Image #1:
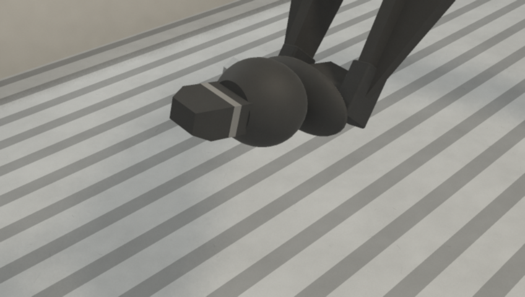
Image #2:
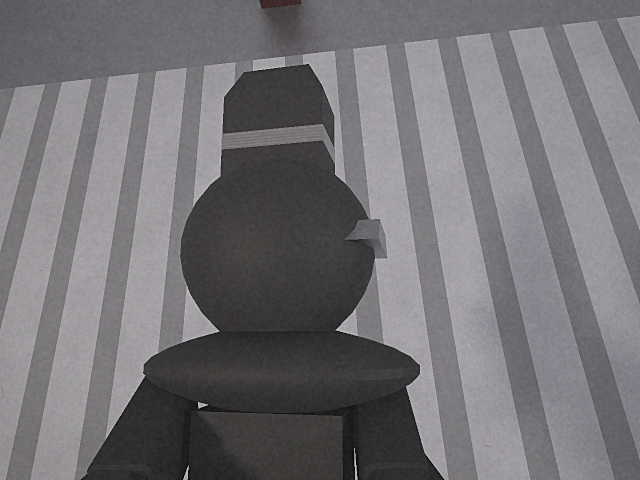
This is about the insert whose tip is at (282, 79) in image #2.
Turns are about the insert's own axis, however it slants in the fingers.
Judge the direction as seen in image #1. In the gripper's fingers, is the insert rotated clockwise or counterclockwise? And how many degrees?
Clockwise, 12 degrees
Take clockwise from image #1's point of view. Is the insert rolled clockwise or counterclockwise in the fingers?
Clockwise
